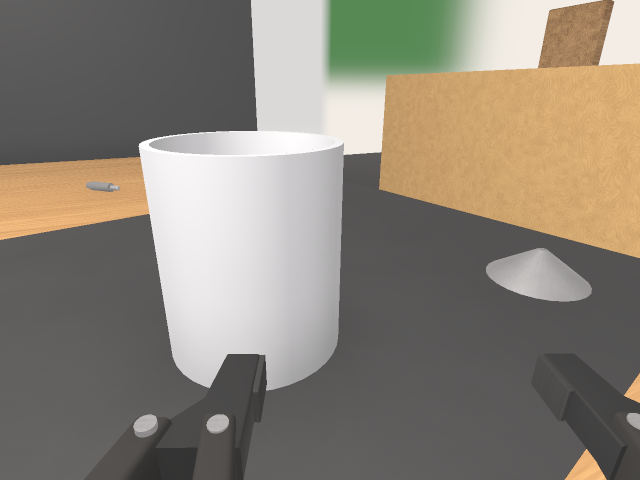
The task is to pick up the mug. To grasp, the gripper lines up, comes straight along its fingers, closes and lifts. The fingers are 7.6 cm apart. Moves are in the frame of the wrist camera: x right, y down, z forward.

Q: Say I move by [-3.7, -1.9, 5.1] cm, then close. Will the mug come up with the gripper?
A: No

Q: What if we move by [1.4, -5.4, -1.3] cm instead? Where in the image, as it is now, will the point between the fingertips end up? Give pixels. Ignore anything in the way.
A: [470, 168]

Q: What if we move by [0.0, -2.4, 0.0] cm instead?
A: [400, 284]
